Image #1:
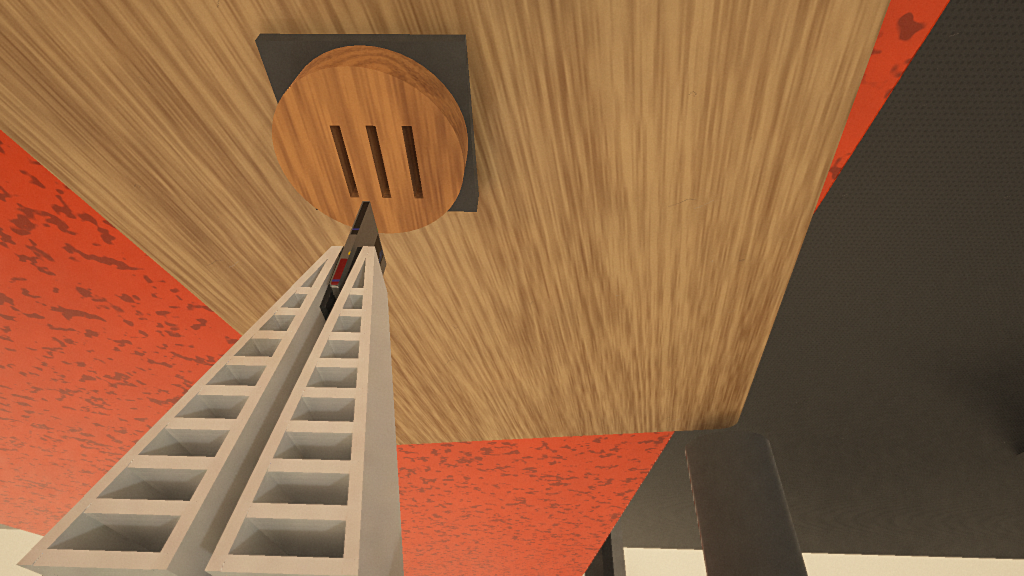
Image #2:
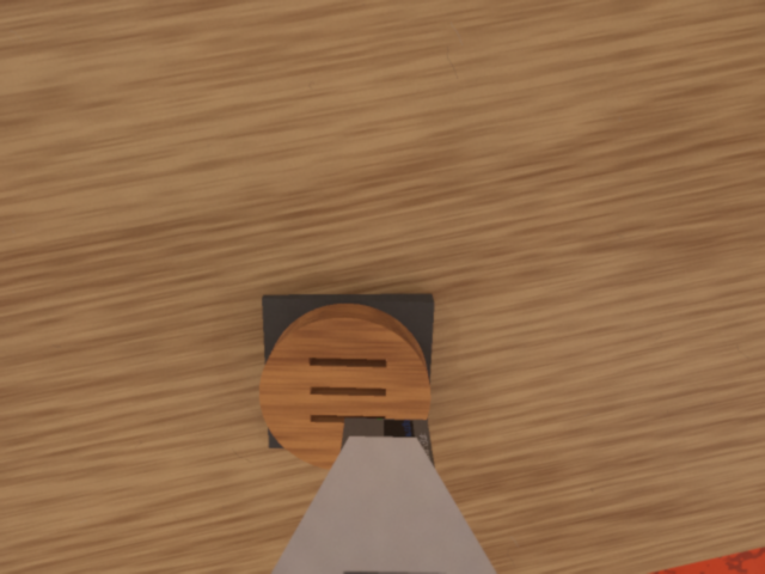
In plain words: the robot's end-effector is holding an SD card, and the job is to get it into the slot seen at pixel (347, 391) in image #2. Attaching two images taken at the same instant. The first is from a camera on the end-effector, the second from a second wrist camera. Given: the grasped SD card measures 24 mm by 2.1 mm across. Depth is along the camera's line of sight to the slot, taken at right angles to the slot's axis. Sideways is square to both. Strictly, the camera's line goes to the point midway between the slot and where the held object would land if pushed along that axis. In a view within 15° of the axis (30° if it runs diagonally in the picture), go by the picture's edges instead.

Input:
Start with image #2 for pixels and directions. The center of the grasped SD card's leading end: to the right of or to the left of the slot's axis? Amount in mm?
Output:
12.3 mm right
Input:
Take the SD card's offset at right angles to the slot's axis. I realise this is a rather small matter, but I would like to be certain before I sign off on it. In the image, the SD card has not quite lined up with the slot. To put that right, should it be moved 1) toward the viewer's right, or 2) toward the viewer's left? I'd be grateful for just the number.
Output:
2
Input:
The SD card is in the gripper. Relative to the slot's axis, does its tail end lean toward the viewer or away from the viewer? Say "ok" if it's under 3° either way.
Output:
ok
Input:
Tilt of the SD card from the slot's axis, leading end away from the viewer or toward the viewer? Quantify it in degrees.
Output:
0°
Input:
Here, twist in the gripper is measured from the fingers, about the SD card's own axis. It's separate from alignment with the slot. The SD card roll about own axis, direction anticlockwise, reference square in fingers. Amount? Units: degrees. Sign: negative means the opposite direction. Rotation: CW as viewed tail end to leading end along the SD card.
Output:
0
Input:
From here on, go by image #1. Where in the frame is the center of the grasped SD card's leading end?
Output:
(375, 233)
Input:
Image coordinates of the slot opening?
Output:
(379, 164)
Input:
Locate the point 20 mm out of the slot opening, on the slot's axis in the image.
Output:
(363, 204)
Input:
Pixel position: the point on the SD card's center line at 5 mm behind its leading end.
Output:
(371, 245)
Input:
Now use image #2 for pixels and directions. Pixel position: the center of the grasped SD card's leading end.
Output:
(386, 421)
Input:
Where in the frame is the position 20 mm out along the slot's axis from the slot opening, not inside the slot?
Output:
(343, 425)
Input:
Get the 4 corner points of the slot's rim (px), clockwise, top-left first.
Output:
(309, 386), (386, 388), (385, 396), (309, 394)
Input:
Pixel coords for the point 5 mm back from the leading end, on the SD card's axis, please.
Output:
(386, 431)
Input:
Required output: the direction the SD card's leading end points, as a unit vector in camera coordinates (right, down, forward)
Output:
[0.00, -0.29, 0.96]
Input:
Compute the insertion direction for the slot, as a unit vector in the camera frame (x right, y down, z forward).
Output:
[0.00, -0.29, 0.96]
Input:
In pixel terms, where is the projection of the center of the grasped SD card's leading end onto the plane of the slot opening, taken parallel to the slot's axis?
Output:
(385, 391)
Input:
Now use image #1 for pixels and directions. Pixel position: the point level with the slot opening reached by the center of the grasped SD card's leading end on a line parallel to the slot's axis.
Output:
(387, 197)
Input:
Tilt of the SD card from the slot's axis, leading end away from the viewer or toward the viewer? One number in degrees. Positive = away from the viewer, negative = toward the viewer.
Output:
0
